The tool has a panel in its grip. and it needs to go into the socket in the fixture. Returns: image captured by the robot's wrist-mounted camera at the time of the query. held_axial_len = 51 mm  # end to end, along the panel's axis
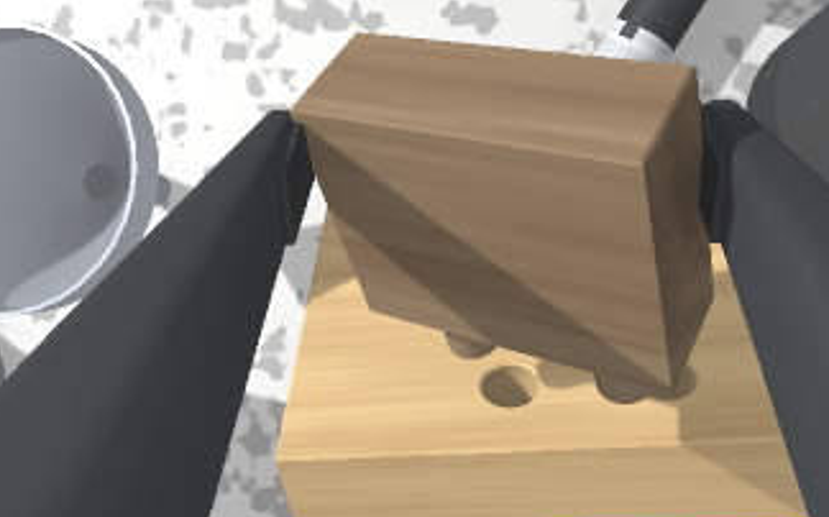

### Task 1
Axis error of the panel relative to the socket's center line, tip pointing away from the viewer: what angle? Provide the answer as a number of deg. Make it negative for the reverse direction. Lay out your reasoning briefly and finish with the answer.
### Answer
If it were straight, the panel would be seen about 45° from end-on
It's seen about 39° from end-on
Its back end leans 45 - 39 = 6° toward the viewer, so its tip points away from the viewer
So: 6
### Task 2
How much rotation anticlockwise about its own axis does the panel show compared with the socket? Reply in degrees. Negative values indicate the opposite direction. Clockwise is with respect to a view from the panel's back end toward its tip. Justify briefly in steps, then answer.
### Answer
Across its tip, its midline runs from (452, 334) to (653, 390)
Matched to the socket, that would run from (440, 373) to (659, 347)
So it's rolled about 27° clockwise
So: -27
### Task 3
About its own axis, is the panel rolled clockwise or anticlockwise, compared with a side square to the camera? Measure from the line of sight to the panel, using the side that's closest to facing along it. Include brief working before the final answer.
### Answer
Across its tip, its midline runs from (452, 334) to (653, 390)
Square to the camera, that would run from (441, 384) to (656, 336)
So it's rolled about 35° clockwise
So: Clockwise
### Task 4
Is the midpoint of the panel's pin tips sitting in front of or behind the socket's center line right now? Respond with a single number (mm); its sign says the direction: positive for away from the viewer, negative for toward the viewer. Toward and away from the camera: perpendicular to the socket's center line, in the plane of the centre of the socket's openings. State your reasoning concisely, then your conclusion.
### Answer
Tip at (547, 360), socket at (587, 380)
Gap along the axis ≈ 11.9 mm
Pushed straight in, it lands at (552, 415)
Its miss has a component of 34.1 px toward the viewer
Scale that way ≈ 4.86 px/mm
Offset = 34.1 / 4.86 = 7.0 mm
So: -7.0
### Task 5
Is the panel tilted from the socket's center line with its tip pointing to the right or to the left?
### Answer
Right
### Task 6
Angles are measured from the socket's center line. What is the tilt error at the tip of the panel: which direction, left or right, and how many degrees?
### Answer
Right, 5°
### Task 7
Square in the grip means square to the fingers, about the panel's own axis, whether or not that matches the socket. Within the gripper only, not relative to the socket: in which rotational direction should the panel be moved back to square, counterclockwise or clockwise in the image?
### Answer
Counterclockwise
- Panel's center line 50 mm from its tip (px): (479, 91)
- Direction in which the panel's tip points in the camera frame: [0.27, 0.72, 0.63]
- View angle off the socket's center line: 43 deg
